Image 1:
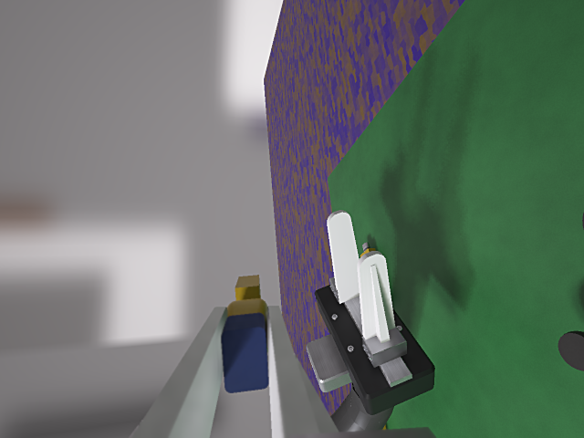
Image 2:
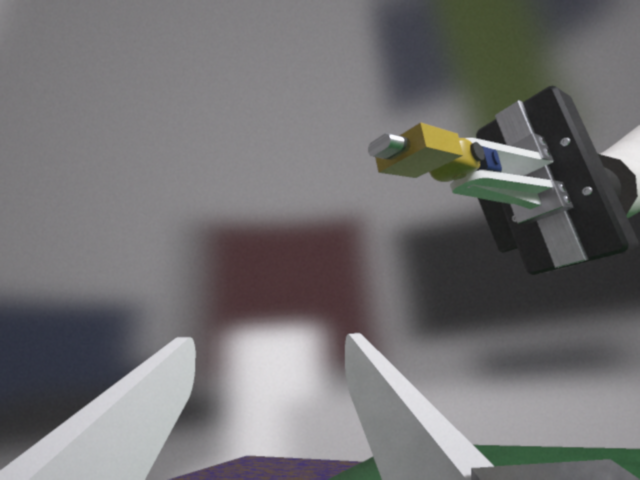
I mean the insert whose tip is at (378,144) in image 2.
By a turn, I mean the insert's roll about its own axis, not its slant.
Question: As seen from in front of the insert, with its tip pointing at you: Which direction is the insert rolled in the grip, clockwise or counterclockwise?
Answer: clockwise
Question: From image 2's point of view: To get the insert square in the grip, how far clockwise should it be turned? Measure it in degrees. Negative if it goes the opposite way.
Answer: -5
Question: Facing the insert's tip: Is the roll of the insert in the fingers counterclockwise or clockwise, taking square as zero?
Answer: clockwise
